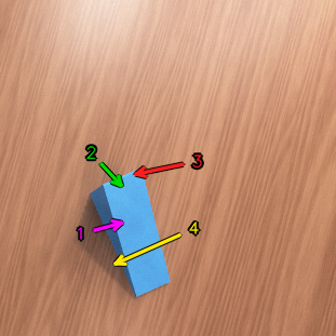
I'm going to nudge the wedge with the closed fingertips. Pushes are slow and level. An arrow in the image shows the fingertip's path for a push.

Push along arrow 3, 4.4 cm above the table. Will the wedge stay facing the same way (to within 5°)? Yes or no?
No

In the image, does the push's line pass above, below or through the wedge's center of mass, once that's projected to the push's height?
Above it

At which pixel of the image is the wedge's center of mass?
(128, 220)

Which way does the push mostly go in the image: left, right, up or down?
left

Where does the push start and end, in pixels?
From (182, 164) to (136, 173)
